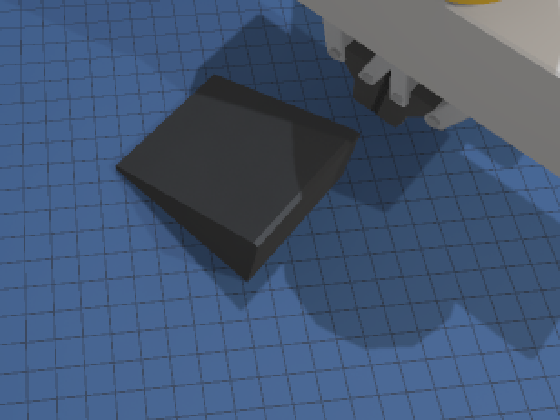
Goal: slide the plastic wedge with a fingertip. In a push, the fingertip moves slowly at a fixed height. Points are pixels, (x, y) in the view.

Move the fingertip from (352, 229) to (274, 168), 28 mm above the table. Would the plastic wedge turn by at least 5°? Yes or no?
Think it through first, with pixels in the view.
In the view, it goes mostly left.
The center of mass is at (250, 173). Projected to the push's height, it's at (255, 151).
The push's line passes through the center of mass.
Pushing left, through the center of mass, slides it with almost no turn.
Answer: No
